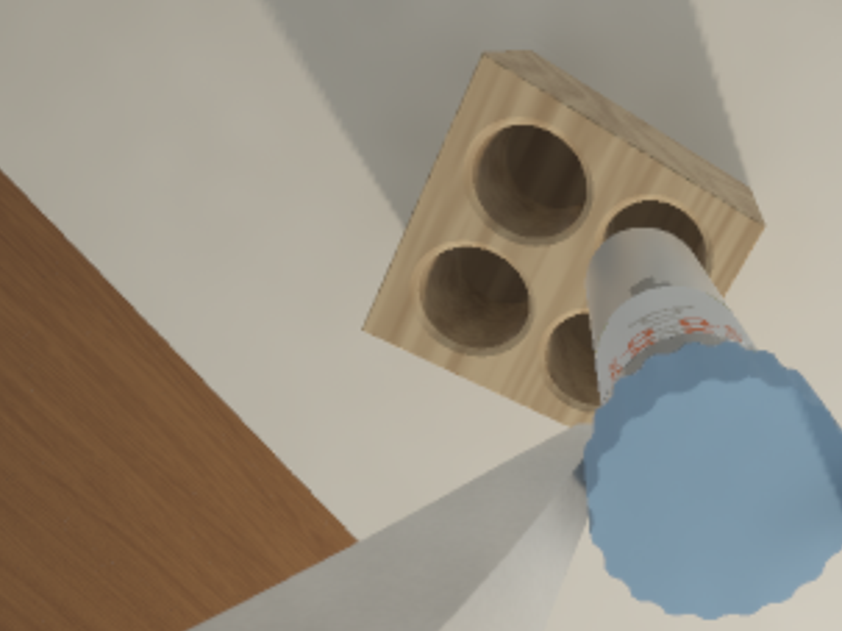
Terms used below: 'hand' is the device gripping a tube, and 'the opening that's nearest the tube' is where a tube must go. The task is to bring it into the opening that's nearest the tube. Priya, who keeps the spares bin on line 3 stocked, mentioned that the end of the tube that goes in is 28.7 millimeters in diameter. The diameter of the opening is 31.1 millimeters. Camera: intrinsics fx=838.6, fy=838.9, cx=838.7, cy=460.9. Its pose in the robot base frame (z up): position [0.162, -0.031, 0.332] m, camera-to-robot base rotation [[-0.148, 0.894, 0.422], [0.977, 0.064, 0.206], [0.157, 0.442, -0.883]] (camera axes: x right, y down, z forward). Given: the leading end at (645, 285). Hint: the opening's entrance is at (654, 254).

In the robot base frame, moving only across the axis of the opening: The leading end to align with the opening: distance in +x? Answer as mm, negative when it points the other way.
3
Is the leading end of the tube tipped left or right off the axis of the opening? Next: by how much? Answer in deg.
8.1° left
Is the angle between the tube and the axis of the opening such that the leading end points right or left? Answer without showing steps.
left
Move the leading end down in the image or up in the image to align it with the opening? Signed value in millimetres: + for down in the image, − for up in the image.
3
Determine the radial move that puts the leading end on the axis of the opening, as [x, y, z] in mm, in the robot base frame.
[2.8, 0.6, 0.0]
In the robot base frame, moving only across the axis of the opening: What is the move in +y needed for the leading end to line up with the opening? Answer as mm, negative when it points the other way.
1
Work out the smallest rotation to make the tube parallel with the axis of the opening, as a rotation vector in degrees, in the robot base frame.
[8, 1, 0]
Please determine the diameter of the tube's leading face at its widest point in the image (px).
106
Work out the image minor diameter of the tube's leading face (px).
102
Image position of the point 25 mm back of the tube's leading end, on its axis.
(656, 313)
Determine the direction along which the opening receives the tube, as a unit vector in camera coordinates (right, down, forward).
[-0.16, -0.44, 0.88]
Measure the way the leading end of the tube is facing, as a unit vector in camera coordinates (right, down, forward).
[-0.29, -0.43, 0.85]
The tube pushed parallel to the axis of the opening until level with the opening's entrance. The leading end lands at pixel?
(652, 245)
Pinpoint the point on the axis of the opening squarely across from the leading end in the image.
(647, 296)
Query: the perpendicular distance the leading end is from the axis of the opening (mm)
3
